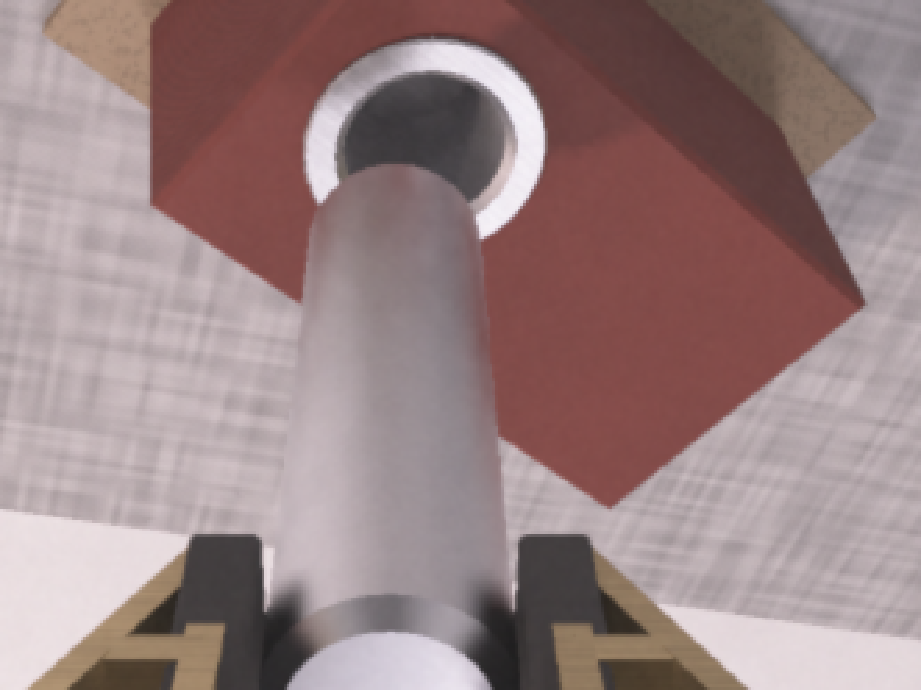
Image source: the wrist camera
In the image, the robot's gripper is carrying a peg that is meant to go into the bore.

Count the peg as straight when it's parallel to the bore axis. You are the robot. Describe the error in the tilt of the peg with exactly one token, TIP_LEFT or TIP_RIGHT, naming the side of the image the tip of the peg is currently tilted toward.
TIP_RIGHT

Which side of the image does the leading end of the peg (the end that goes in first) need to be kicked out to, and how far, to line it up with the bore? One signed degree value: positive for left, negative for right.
4°

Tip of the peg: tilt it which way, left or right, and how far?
4° to the left

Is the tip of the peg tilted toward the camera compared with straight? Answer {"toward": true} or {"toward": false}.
{"toward": false}

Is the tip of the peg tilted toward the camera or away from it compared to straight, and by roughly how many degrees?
Away from the camera, 11°

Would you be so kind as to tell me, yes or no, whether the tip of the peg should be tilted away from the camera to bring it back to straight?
No

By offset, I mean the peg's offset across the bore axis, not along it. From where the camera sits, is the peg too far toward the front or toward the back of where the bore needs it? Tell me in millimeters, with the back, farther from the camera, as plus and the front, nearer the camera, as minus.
-3.3 mm

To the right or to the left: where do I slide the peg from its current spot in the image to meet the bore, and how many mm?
To the right, 5.8 mm
